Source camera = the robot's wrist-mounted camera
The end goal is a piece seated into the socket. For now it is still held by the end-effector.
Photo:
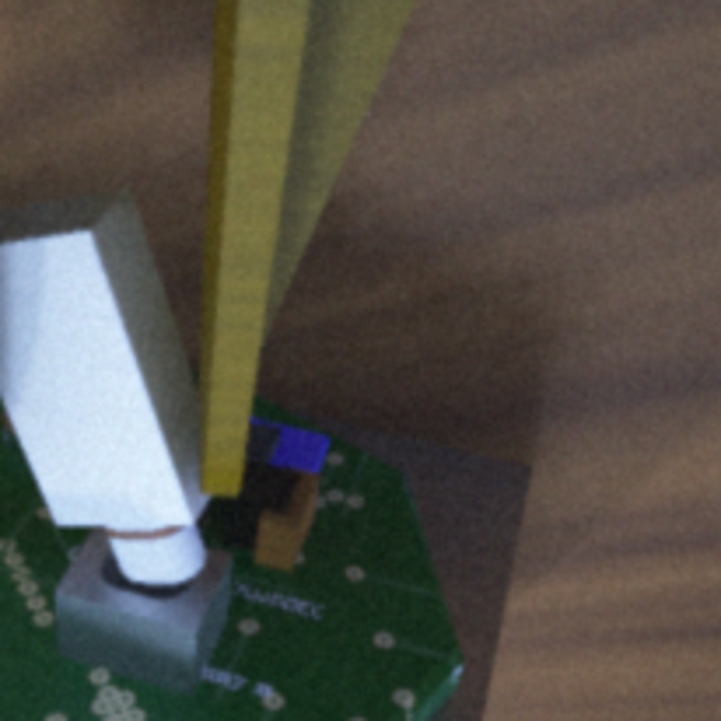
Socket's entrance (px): [145, 572]
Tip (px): [164, 564]
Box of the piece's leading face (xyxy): [123, 546, 206, 583]
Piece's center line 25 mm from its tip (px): [44, 249]
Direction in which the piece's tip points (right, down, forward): [0.30, 0.80, 0.53]
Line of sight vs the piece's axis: 55 deg
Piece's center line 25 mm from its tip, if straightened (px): [174, 256]
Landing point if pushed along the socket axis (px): [164, 576]
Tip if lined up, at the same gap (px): [145, 560]
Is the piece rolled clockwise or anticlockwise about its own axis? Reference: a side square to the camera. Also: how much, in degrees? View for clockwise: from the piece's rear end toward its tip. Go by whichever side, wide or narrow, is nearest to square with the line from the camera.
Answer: Clockwise, 36 deg
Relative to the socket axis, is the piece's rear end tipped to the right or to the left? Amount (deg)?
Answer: Left, 18 deg
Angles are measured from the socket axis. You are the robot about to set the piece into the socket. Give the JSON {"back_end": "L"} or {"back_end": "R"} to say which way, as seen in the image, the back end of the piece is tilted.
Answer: {"back_end": "L"}
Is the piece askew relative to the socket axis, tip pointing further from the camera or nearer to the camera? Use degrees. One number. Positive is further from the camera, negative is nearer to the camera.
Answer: -8
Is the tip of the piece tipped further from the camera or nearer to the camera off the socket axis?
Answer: Nearer
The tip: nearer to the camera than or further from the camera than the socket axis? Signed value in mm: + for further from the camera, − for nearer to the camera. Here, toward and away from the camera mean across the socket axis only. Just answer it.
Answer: -0.4
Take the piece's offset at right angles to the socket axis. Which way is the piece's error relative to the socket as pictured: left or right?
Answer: Right
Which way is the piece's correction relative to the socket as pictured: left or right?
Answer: Left
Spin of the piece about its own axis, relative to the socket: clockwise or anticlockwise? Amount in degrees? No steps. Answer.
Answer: Clockwise, 2 deg
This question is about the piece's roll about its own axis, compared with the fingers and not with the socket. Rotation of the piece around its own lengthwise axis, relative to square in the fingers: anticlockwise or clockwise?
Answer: Clockwise
